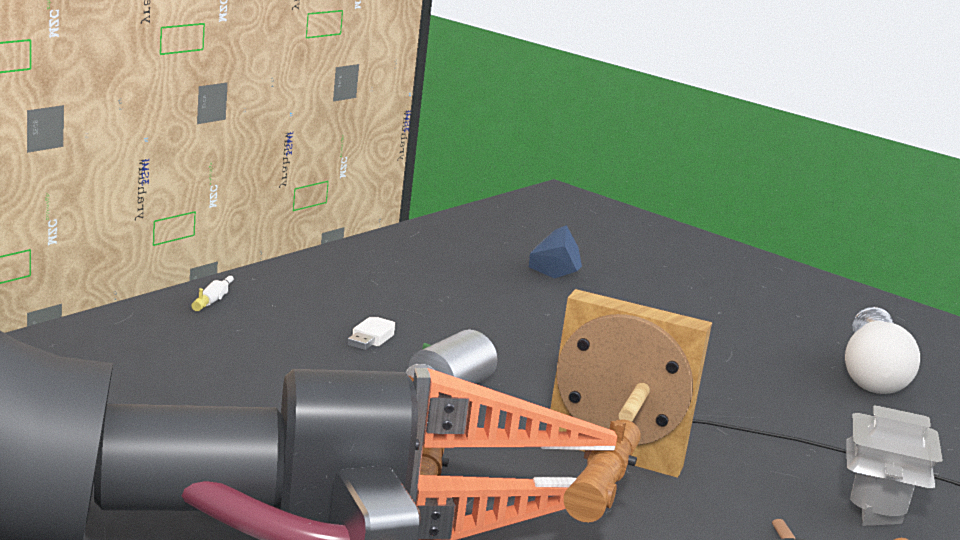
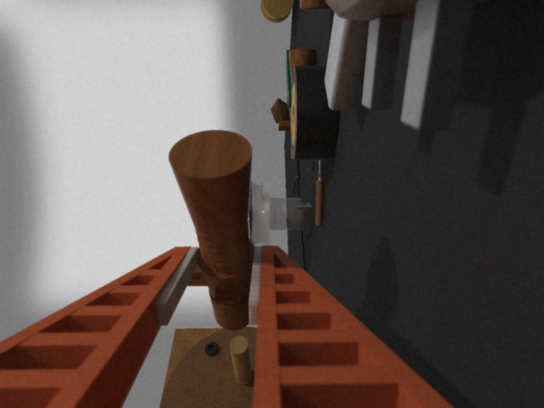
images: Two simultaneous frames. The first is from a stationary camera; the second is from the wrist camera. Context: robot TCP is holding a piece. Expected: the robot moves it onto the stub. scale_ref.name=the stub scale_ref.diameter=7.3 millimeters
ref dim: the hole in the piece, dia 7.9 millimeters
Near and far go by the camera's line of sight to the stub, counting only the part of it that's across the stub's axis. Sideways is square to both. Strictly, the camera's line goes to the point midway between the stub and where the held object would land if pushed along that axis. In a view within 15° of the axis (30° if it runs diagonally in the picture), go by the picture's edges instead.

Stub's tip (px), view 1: (626, 416)
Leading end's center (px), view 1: (625, 433)
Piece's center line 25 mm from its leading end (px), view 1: (611, 456)
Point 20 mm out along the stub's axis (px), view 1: (615, 433)
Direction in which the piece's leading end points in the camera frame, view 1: [0.34, -0.30, 0.89]
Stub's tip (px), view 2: (238, 344)
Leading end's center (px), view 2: (234, 311)
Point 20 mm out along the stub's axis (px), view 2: (234, 320)
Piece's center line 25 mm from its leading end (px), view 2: (228, 272)
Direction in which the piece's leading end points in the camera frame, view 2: [0.00, 0.72, 0.69]
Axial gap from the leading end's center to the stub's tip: 19 mm
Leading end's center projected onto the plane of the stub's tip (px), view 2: (238, 334)
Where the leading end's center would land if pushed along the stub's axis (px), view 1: (634, 418)
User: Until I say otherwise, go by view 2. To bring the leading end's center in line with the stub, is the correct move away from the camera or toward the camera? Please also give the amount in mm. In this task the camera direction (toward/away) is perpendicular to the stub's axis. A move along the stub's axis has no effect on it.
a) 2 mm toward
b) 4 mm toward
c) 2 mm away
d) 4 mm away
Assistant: b
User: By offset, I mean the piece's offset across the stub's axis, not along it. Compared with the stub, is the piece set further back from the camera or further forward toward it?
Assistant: Further back
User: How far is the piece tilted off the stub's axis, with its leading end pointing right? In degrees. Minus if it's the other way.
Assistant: 0.0
